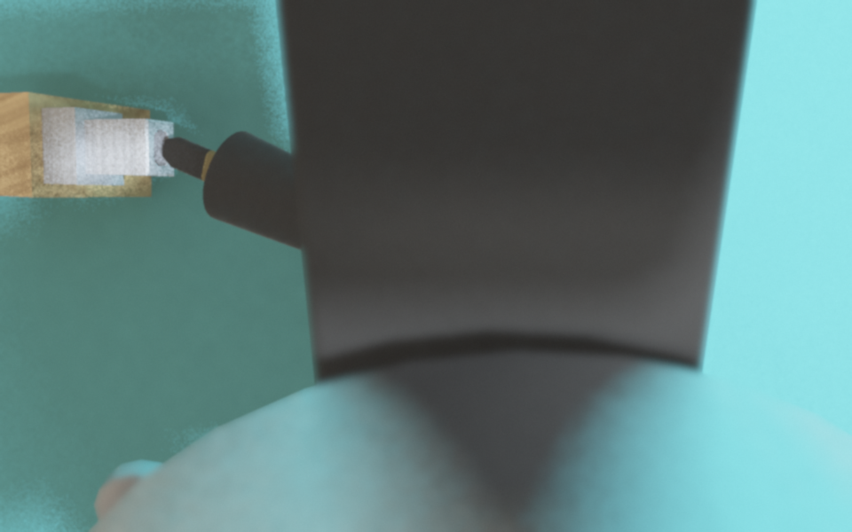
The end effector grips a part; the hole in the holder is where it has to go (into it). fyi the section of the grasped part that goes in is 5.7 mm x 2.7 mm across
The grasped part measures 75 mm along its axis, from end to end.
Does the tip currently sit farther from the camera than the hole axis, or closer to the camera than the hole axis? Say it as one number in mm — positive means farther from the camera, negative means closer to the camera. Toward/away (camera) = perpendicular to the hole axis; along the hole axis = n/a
-1.8
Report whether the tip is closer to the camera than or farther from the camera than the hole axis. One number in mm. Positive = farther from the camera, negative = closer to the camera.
-1.8
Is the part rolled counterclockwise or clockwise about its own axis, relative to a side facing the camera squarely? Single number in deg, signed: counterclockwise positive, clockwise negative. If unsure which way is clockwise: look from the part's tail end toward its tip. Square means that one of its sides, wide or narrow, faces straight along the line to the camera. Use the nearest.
19.4
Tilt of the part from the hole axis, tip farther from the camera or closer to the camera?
Closer
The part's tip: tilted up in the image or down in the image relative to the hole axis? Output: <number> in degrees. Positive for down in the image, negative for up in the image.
-19.6
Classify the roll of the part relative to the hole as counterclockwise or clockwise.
Counterclockwise
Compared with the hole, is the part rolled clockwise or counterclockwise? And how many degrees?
7.1 degrees counterclockwise
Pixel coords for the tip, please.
[166, 148]
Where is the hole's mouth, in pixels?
[161, 148]
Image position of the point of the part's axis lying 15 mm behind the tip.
[237, 178]
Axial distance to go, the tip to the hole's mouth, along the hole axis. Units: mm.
2.7 mm
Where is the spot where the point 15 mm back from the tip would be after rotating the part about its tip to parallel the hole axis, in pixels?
[235, 148]
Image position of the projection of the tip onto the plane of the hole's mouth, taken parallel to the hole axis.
[154, 147]
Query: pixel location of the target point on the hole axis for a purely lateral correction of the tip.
[173, 148]
